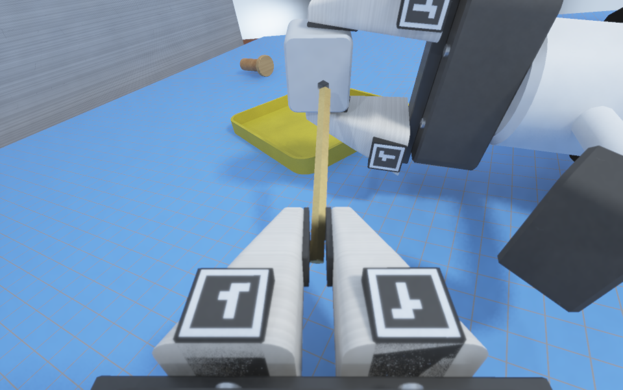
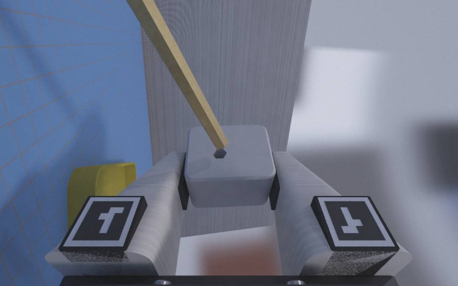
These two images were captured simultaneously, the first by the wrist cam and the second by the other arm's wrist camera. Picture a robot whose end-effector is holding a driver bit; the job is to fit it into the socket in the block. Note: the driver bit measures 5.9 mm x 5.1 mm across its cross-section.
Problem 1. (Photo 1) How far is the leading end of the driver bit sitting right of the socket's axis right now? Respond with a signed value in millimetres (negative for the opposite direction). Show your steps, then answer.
Tip at [325, 90], socket at [323, 86]
Gap along the axis ≈ 6.7 mm
Pushed straight in, it lands at [324, 84]
Its miss has a component of 1.7 px right
Scale that way ≈ 2.13 px/mm
Offset = 1.7 / 2.13 = 0.8 mm
Answer: 0.8
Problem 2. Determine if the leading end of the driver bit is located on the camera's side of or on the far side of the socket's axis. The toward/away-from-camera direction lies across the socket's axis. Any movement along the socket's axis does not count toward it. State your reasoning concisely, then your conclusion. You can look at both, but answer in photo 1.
Photo 1: tip at [325, 90], socket at [323, 86]
Photo 2: tip at [221, 144], socket at [219, 153]
Let g be the gap along the axis, d the offset away from photo 1's camera, and s the offset to the right in photo 1
s ≈ 0.8 mm
In photo 1 it looks 2.0 mm out along the axis: 0.43 g + 0.9 d - 0.01 s = 2.0
In photo 2 it looks 3.6 mm out along the axis: 0.62 g - 0.02 d - 0.79 s = 3.6
Solving: g = 6.8 mm, d = -1.0 mm
Answer: Camera's side
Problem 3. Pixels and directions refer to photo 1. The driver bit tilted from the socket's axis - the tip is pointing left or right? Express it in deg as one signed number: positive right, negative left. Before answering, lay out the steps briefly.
Tip at [325, 90]
50 mm back along its center line: [320, 189]
If it were straight, that would be at [326, 159]
The difference has a component of 7.6 px left
At about 2.77 px/mm, that's 7.6 / 2.77 = 2.7 mm
Its rear end leans asin(2.7 / 50) = 3° that way, so its tip points right
Answer: 3
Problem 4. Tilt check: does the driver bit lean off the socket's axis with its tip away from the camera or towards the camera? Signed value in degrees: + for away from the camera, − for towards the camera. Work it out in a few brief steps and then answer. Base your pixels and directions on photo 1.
If it were straight, the driver bit would be seen about 26° from end-on
It's seen about 46° from end-on
Its rear end leans 46 - 26 = 20° away from the camera, so its tip points towards the camera
Answer: -20
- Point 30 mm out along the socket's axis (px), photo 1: [323, 120]
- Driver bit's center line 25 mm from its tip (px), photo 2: [193, 94]
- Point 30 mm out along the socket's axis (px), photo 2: [217, 95]
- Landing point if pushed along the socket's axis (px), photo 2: [221, 154]
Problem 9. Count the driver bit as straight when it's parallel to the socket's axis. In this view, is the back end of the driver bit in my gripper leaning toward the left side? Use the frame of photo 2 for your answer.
Yes
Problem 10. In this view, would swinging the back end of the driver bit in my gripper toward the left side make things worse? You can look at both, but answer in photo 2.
Yes
